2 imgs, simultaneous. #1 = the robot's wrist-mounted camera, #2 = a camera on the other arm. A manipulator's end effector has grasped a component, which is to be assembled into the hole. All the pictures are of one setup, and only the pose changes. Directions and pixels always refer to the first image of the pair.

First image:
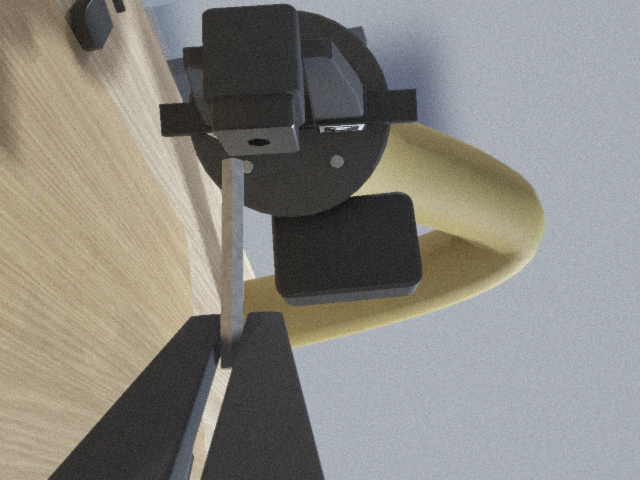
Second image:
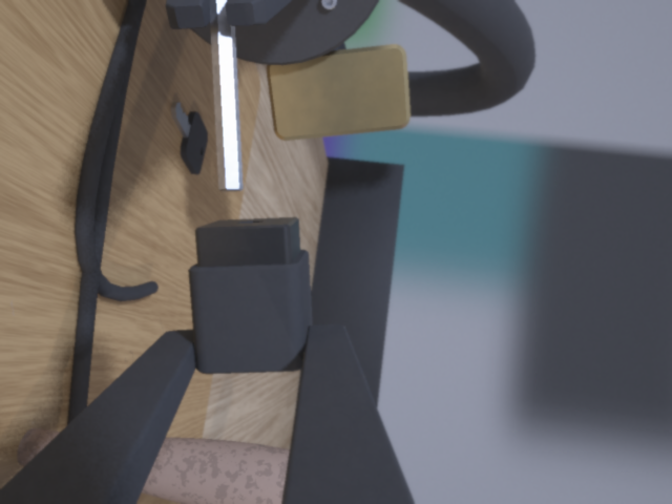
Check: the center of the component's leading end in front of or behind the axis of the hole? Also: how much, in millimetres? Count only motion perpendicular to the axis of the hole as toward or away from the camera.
4.9 mm in front

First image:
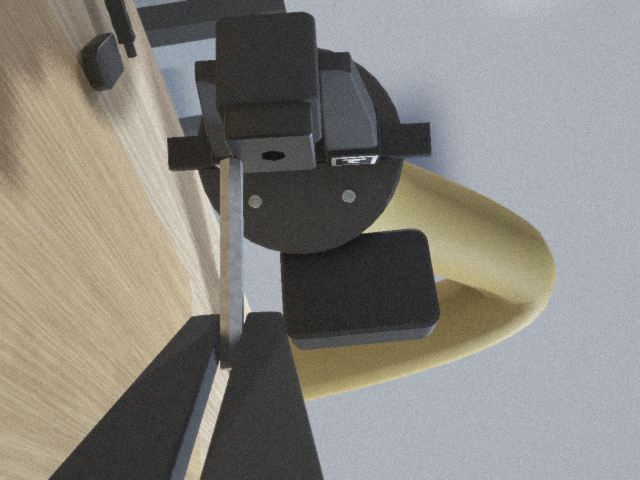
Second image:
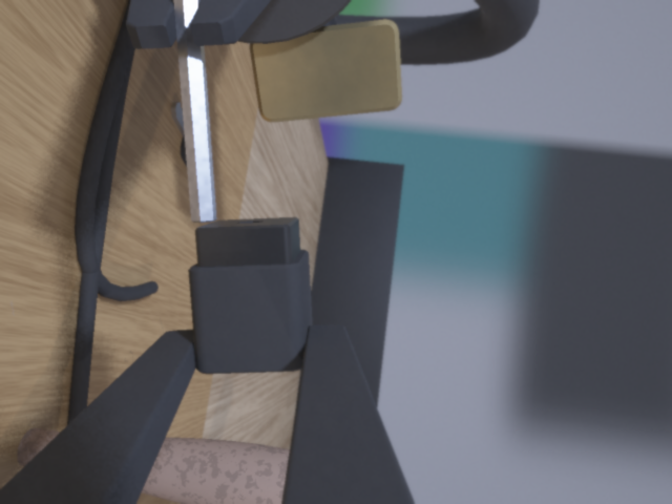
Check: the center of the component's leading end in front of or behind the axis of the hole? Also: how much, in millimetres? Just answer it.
1.7 mm behind

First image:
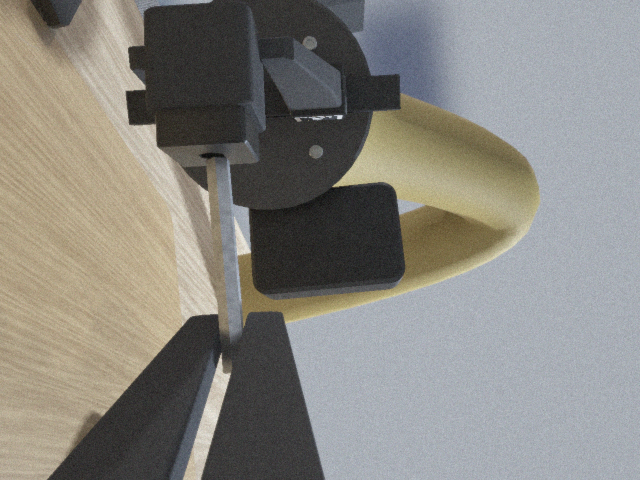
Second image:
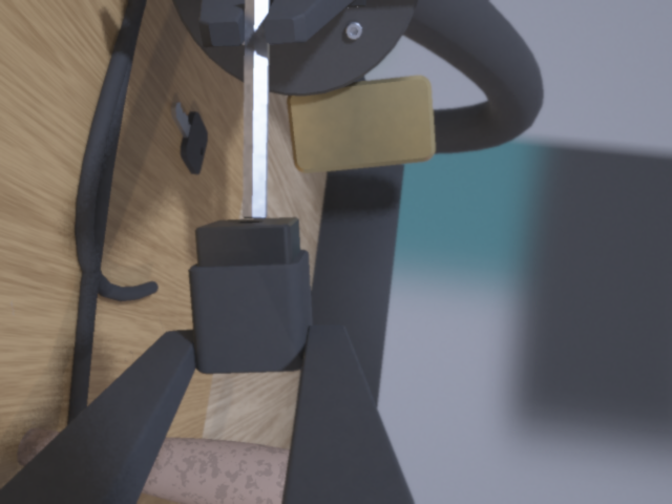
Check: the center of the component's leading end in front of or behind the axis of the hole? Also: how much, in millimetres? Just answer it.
0.3 mm behind

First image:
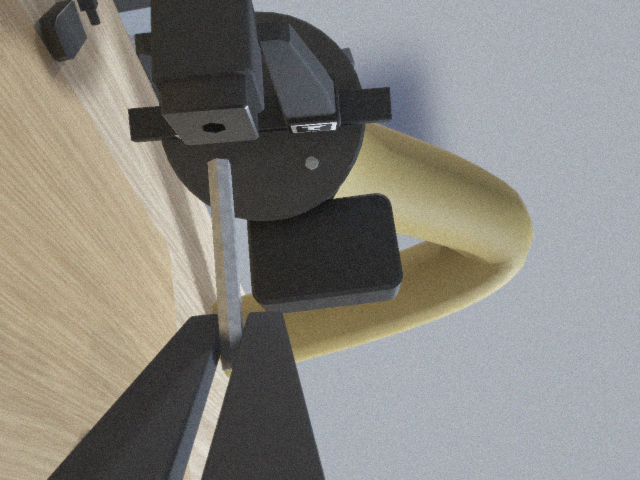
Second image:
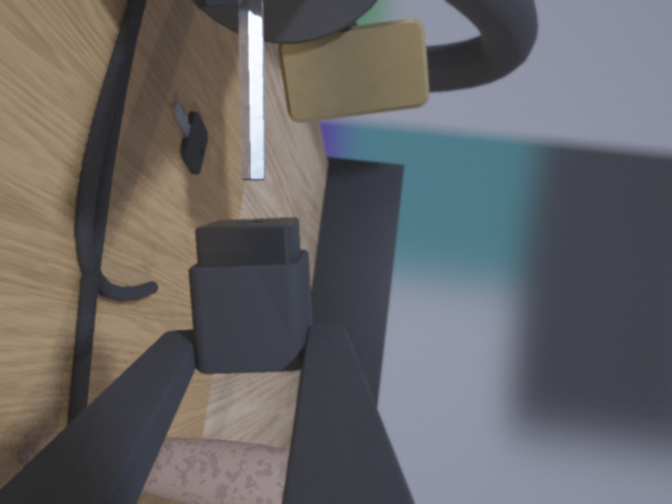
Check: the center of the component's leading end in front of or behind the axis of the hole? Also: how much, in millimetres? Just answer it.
0.8 mm in front

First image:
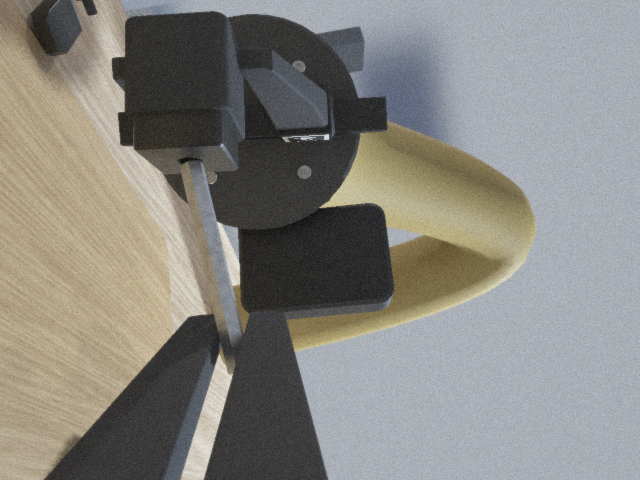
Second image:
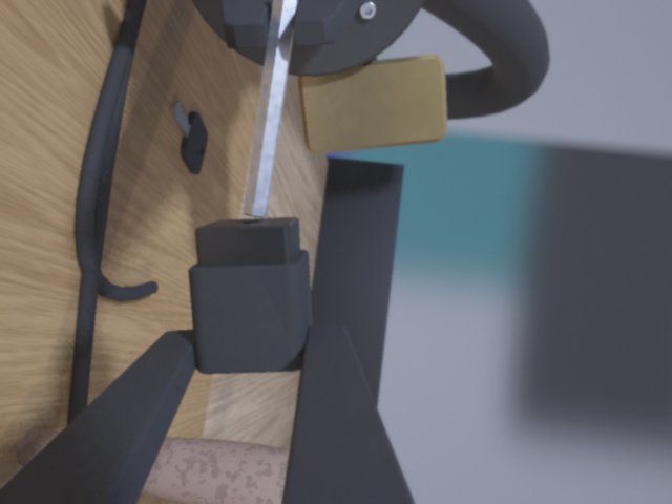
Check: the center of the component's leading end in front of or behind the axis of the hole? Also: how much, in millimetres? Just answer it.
1.4 mm in front

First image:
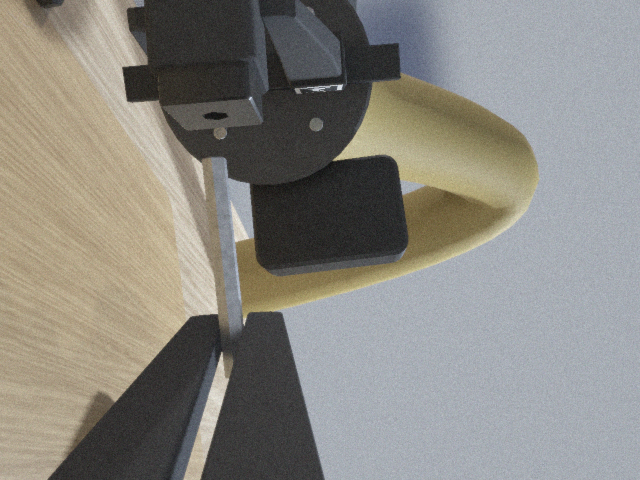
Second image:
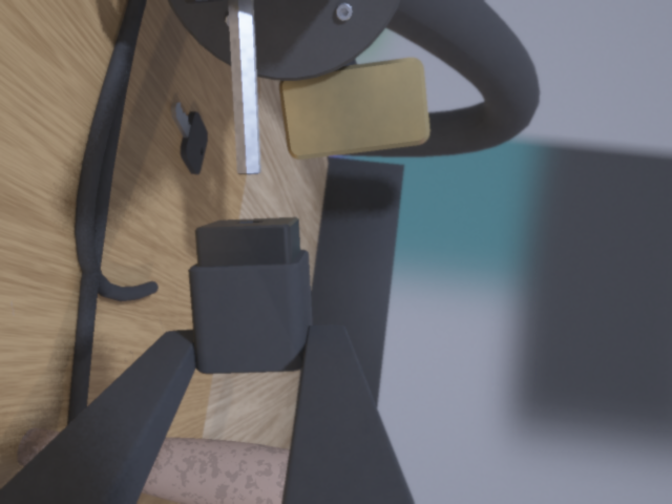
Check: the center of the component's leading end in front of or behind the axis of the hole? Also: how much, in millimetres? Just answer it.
2.7 mm in front
